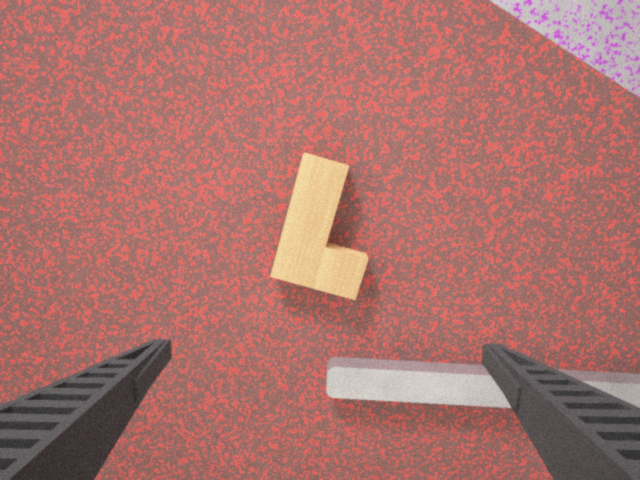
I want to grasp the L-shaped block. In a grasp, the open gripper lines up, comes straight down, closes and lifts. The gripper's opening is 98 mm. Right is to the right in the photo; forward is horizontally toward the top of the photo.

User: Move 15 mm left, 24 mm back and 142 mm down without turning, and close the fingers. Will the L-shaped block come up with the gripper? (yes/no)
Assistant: no

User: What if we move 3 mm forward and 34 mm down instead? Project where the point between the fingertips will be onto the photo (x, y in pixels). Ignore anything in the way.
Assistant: [326, 302]

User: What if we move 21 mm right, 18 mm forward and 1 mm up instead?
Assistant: [396, 297]

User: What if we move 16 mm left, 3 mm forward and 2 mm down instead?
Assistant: [276, 336]

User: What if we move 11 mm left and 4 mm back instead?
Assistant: [291, 360]
